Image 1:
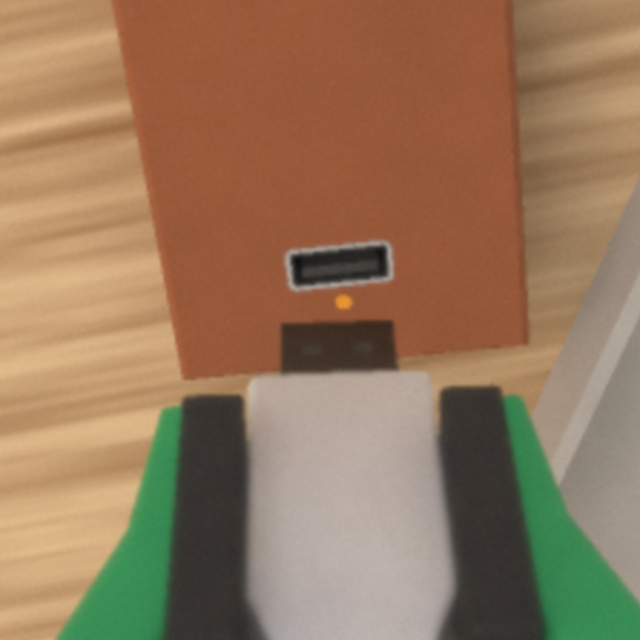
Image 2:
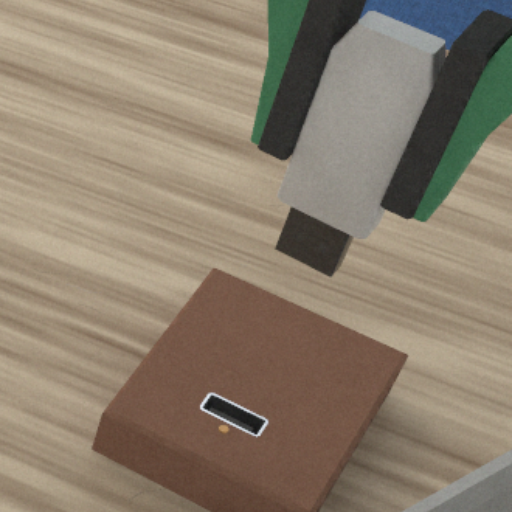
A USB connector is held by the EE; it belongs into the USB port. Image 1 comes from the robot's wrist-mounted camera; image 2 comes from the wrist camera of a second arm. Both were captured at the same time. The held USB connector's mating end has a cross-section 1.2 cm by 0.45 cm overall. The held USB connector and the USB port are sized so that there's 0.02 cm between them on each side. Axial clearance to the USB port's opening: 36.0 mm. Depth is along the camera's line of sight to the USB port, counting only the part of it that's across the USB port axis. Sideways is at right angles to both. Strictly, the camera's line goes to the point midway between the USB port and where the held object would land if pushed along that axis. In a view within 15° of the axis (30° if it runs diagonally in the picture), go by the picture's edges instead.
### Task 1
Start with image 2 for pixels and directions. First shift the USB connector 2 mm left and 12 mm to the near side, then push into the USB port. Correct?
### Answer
No. Roll the USB connector 5° counterclockwise, as seen from its back end. Then make that move, and slide it straight in.
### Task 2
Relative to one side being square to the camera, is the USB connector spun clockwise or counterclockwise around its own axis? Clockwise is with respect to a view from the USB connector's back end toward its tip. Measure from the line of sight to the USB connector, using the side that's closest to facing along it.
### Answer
Clockwise
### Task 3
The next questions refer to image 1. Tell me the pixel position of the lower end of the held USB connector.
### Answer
[337, 338]
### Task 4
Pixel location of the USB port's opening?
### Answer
[339, 265]
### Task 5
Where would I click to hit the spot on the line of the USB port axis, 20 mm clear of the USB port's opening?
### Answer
[344, 349]
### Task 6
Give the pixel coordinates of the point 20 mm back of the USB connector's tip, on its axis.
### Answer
[342, 446]
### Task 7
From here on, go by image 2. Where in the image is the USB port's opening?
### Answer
[233, 414]
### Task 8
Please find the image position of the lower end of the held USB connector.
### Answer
[307, 257]
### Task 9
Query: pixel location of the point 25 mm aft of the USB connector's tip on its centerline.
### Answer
[349, 156]
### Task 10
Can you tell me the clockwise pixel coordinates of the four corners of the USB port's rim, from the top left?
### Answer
[211, 394], [266, 421], [256, 435], [201, 408]
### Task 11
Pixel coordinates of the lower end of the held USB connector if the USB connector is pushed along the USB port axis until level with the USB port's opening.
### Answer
[256, 381]
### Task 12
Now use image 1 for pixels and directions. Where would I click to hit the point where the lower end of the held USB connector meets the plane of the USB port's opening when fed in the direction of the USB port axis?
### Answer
[329, 183]
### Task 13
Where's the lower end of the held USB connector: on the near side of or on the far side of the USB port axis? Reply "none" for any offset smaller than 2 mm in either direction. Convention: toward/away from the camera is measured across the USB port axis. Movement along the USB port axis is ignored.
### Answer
Near side
